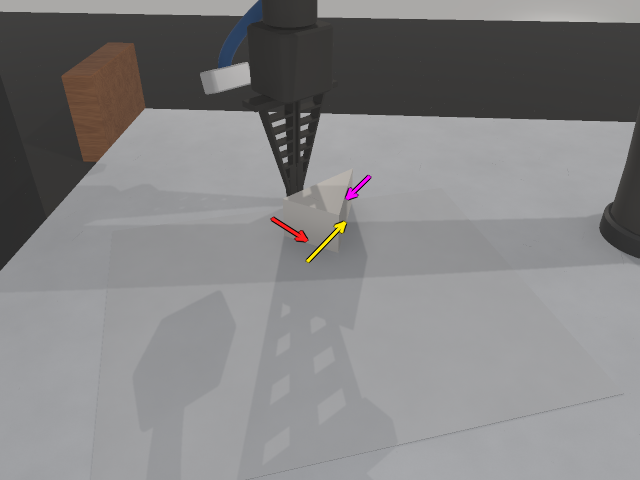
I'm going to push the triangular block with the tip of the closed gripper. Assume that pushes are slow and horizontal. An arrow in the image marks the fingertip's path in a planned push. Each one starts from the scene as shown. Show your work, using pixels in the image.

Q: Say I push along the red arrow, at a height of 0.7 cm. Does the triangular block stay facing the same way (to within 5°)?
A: Center of mass: [325, 211]
Path: [272, 218] to [305, 239]
Looking along the push, its line passes 3.3 cm right of the center of mass.
Pushing on the right turns it counterclockwise.
Answer: No.

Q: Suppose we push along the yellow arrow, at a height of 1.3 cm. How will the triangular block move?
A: Center of mass: [325, 211]
Path: [308, 260] to [344, 223]
Looking along the push, its line passes 2.0 cm right of the center of mass.
Pushing on the right turns it counterclockwise.
Answer: It slides, and turns counterclockwise by about 50° (seen from above).
